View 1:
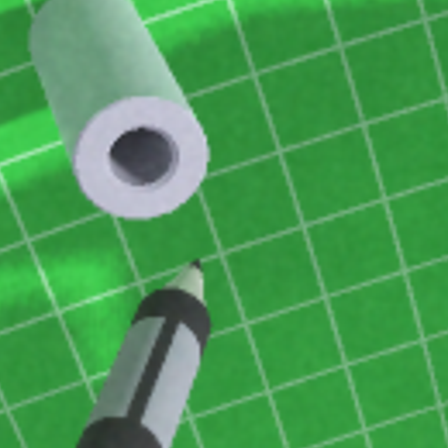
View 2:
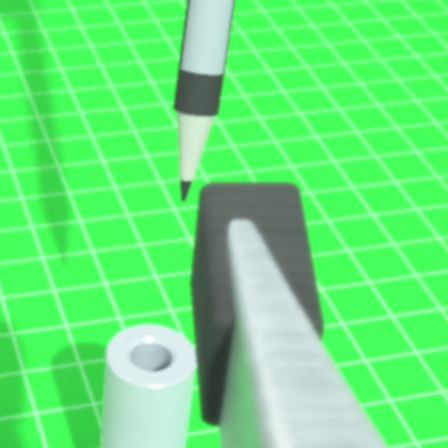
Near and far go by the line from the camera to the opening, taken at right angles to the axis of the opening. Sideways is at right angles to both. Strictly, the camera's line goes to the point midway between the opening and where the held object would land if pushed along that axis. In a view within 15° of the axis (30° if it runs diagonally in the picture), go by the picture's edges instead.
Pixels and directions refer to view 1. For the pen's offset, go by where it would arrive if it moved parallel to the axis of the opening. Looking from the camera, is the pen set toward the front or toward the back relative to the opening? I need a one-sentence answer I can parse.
It is set toward the front.
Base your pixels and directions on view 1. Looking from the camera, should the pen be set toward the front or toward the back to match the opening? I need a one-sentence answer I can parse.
It should be set toward the back.
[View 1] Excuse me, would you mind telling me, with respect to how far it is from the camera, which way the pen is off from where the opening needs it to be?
Too near the camera
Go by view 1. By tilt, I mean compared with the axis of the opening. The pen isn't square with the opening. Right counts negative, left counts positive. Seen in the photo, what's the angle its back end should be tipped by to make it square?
-17.3°
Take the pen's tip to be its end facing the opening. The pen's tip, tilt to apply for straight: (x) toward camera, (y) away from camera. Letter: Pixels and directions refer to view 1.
x
